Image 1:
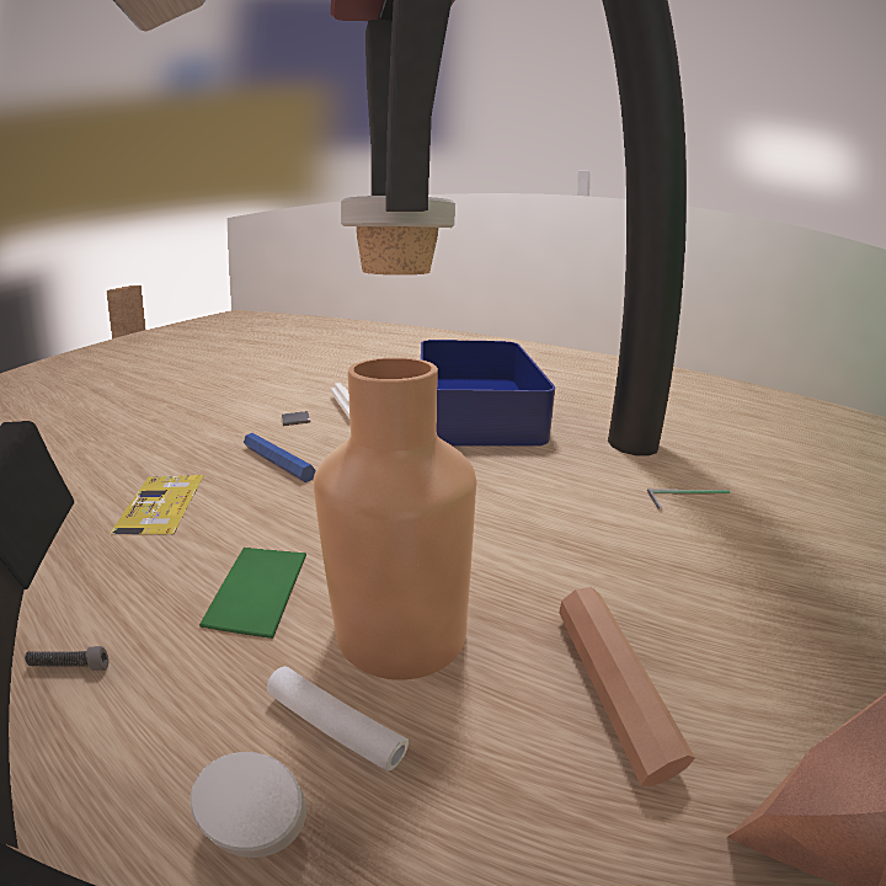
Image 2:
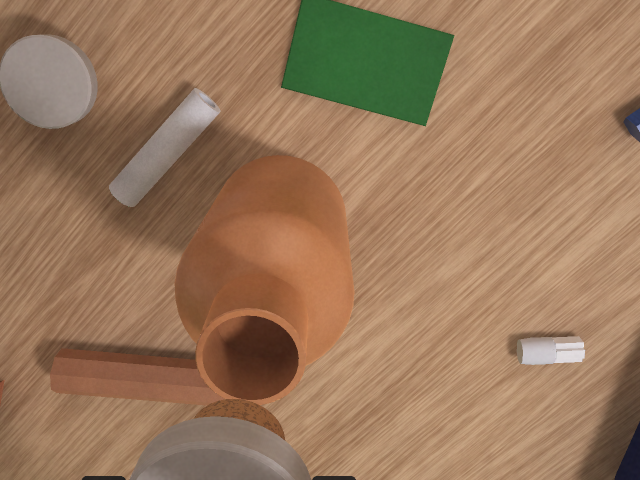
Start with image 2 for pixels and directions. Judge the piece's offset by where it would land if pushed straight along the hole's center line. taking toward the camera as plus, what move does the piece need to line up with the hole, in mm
+1.4 mm
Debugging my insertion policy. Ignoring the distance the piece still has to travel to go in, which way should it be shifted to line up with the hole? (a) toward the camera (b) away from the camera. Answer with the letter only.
a
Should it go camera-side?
Yes.
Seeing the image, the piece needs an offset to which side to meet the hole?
The left
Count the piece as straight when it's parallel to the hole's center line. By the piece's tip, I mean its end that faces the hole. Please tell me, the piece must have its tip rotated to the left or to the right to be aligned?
To the left.
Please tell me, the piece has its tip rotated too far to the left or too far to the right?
Too far to the right.
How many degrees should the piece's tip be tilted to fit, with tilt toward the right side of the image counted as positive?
-2°
